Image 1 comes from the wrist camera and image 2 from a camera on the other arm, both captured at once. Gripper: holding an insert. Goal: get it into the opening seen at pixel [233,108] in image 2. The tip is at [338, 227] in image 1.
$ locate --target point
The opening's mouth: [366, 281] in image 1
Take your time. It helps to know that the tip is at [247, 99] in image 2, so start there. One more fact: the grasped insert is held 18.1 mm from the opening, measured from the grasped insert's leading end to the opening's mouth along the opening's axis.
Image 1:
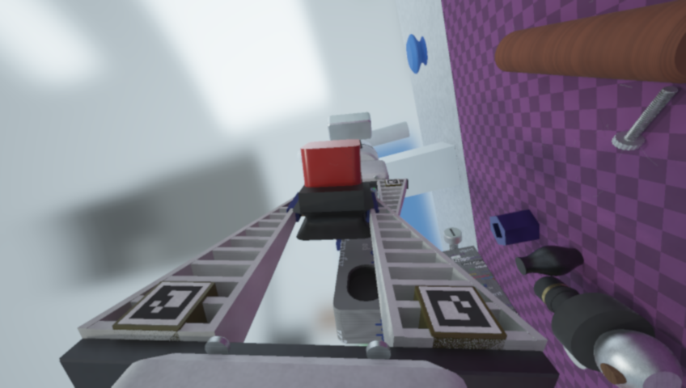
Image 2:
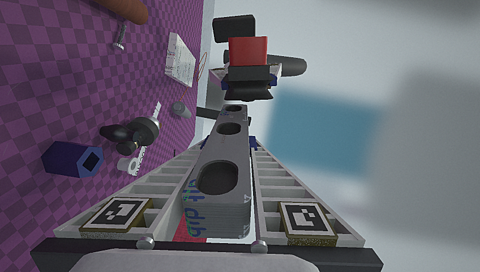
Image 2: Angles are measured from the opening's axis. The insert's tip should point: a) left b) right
a

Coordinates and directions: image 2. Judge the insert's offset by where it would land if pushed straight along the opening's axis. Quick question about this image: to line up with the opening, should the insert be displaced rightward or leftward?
It should be displaced leftward.

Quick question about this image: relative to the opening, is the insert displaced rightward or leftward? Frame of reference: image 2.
It's displaced rightward.

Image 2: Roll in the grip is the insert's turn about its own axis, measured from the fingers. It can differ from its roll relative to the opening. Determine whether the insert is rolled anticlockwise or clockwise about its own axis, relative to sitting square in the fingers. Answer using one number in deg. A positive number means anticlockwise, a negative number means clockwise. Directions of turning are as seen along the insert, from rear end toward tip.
0

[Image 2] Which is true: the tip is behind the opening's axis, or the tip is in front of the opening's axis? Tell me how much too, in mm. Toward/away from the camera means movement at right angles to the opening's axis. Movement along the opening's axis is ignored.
31.5 mm in front

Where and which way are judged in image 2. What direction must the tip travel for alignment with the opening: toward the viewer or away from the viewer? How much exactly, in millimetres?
31.5 mm away

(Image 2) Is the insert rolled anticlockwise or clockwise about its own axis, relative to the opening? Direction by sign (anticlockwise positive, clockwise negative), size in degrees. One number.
2

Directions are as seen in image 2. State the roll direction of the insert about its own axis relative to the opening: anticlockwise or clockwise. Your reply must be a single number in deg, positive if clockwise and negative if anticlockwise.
-2
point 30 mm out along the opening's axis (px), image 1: [362, 234]
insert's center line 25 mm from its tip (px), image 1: [335, 191]
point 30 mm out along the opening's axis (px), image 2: [233, 83]
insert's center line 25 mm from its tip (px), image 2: [247, 73]
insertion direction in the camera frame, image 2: [-0.01, 0.91, 0.41]
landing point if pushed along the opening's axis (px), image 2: [247, 115]
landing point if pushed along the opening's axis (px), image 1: [341, 250]

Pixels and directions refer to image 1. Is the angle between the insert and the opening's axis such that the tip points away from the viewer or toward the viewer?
toward
